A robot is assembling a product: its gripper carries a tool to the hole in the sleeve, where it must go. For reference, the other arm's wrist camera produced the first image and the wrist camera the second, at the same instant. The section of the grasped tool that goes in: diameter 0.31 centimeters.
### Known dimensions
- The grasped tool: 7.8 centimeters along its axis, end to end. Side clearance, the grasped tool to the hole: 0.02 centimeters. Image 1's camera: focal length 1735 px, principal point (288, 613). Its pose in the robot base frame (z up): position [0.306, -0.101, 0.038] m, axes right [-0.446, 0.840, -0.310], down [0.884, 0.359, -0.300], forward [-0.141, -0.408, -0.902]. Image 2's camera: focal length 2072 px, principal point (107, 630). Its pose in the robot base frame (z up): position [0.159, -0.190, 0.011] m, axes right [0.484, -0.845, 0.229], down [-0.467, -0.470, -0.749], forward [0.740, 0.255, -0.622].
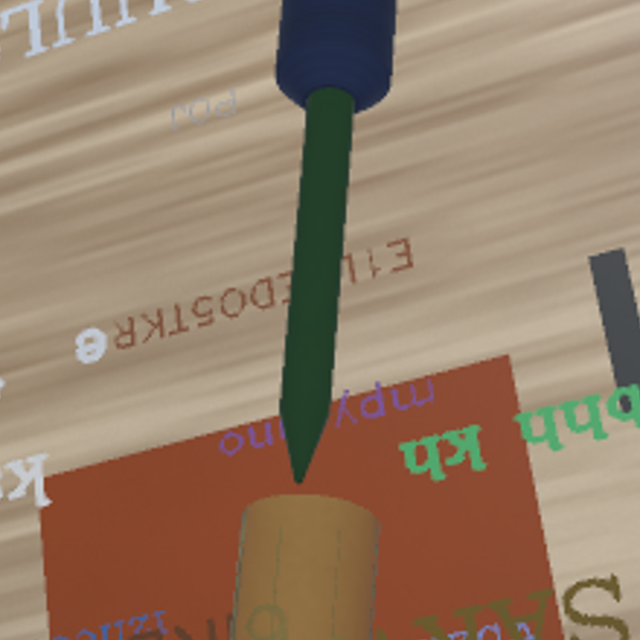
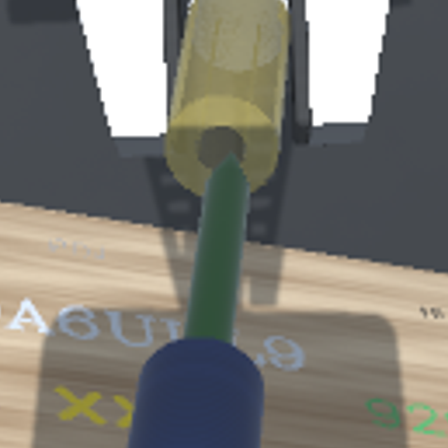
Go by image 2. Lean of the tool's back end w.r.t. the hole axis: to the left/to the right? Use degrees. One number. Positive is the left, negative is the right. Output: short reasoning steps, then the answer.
Tip at (231, 155)
30 mm back along its center line: (199, 406)
If it were straight, that would be at (199, 406)
The difference has a component of 0.0 px to the right
At about 17.11 px/mm, that's 0.0 / 17.11 = 0.0 mm
Its back end leans asin(0.0 / 30) = 0° that way
Answer: 0
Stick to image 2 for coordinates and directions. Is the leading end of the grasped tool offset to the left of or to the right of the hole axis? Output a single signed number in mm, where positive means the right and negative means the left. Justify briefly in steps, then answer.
Tip at (231, 155), hole at (221, 148)
Gap along the axis ≈ 2.2 mm
Pushed straight in, it lands at (233, 140)
Its miss has a component of 11.1 px to the right
Scale that way ≈ 14.24 px/mm
Offset = 11.1 / 14.24 = 0.8 mm
Answer: +0.8
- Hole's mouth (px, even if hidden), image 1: (310, 522)
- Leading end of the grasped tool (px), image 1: (298, 482)
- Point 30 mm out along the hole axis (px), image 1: (346, 94)
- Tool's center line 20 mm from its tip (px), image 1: (323, 191)
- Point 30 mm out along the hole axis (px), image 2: (187, 393)
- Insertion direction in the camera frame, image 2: [0.11, -0.65, 0.75]
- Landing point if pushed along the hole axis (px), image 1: (295, 516)
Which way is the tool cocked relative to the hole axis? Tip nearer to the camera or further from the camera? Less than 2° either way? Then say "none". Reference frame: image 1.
none
